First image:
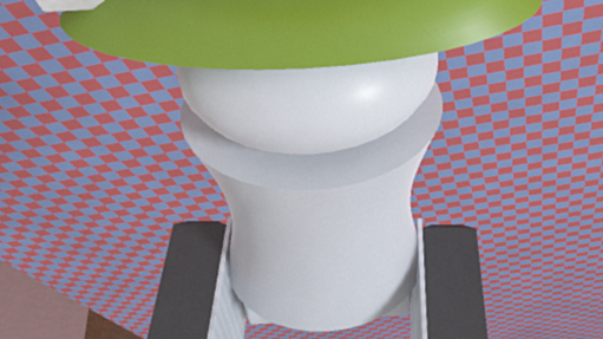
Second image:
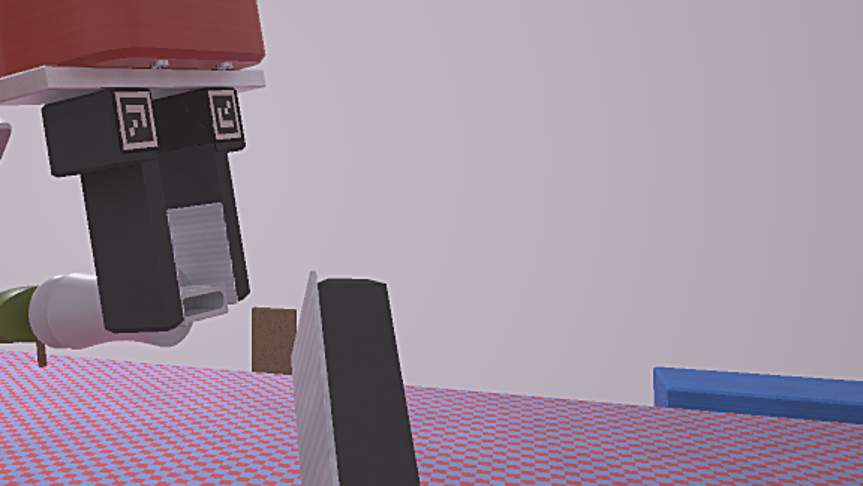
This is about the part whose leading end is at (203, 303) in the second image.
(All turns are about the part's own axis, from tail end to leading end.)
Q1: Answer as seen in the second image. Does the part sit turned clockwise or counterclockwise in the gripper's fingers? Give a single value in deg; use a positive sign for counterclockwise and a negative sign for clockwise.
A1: -4.8
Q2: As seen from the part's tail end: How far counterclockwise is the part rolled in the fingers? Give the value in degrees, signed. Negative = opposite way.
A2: 4.8
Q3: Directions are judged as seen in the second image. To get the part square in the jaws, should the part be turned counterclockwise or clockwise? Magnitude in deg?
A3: Counterclockwise, 4.8°
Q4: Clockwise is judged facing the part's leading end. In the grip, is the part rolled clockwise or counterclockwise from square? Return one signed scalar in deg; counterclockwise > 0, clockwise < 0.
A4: -4.8
